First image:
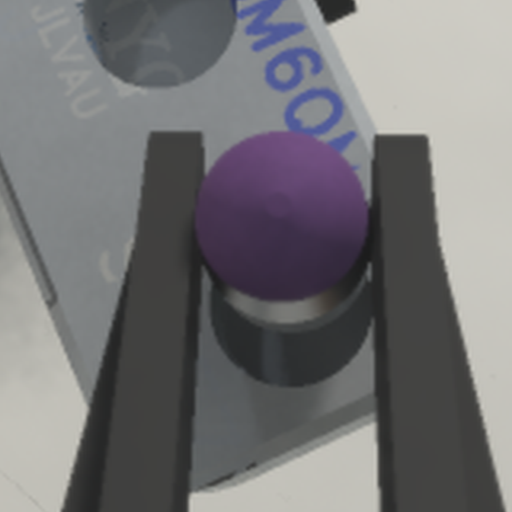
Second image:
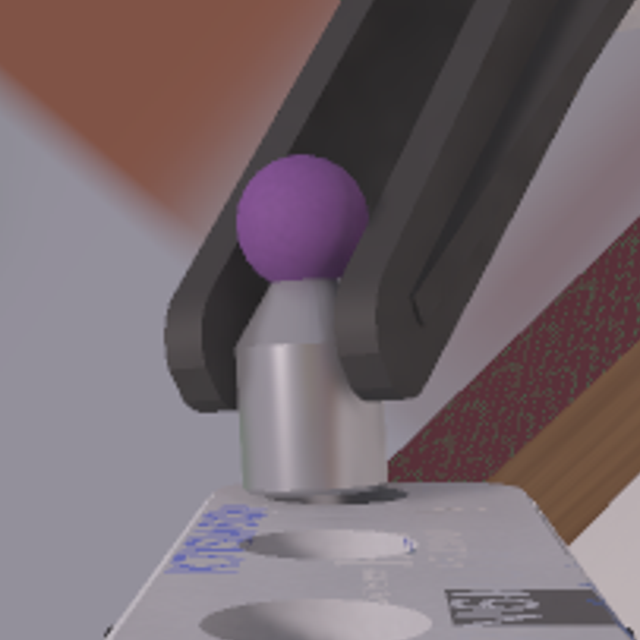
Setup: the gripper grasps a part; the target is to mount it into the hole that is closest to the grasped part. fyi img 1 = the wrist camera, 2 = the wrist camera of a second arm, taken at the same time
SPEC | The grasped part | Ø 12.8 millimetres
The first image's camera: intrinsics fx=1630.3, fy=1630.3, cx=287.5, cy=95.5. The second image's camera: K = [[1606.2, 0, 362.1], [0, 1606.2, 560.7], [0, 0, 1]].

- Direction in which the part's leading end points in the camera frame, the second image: [0.04, 0.99, 0.12]
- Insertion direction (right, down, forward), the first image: [0.09, 0.23, 0.97]
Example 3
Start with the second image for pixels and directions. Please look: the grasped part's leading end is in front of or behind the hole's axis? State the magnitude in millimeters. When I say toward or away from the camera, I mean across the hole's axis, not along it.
4 mm in front
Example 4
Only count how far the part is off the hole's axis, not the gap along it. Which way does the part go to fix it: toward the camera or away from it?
Away from the camera, 4 mm.
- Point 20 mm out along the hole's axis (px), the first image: [264, 272]
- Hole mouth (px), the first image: [290, 303]
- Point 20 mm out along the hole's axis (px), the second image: [335, 269]
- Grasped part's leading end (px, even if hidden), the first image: [290, 252]
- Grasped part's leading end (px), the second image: [315, 490]
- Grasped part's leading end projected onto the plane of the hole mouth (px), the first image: [291, 254]
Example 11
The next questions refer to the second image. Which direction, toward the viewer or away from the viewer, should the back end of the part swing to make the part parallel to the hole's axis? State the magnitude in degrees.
3° toward
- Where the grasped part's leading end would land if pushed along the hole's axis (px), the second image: [315, 499]
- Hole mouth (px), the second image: [335, 494]
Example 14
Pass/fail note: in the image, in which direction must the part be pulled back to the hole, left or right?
Right
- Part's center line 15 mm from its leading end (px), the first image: [285, 230]
